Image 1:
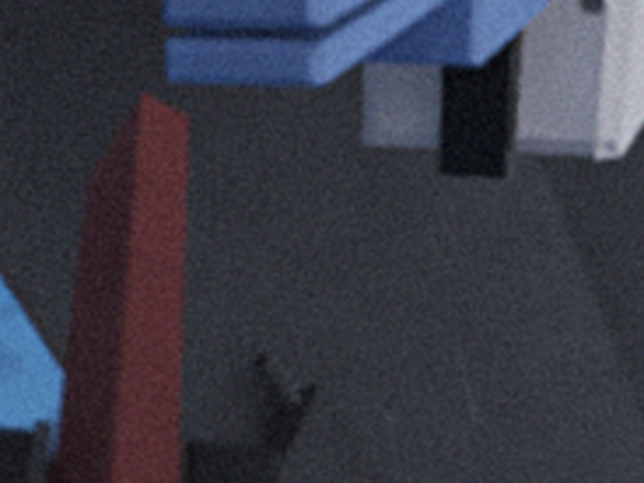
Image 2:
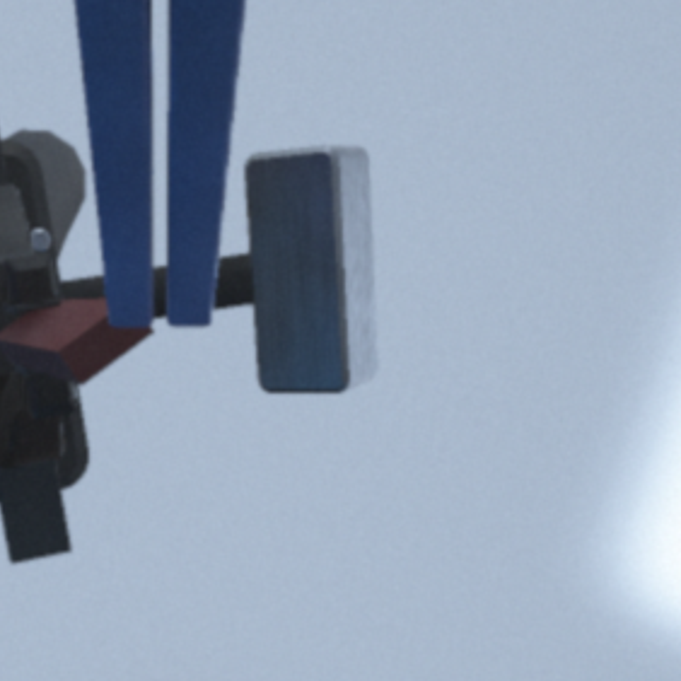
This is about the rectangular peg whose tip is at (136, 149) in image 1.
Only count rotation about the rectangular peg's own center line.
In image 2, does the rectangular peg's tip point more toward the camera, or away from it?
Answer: Toward
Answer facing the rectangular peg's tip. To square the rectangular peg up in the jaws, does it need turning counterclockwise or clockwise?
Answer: Clockwise
